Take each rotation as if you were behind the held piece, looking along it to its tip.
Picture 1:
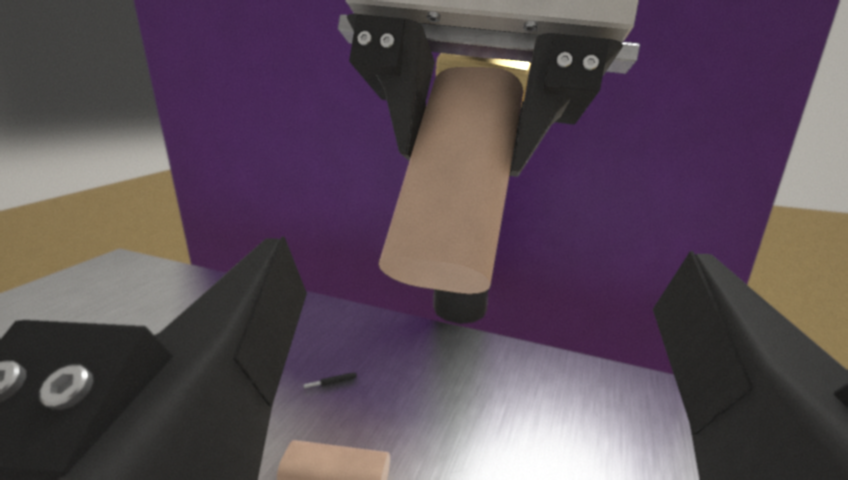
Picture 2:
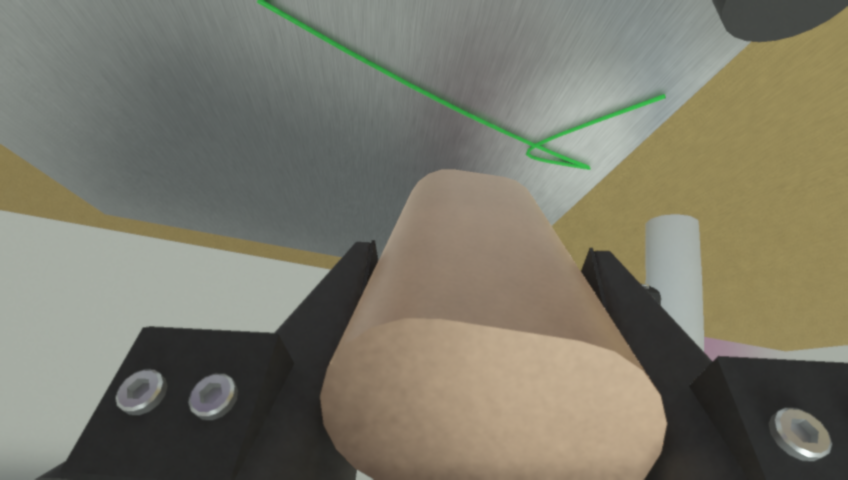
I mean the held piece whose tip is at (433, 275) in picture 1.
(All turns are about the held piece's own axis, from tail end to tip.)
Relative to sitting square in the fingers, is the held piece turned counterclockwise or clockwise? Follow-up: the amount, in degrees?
Clockwise, 7°
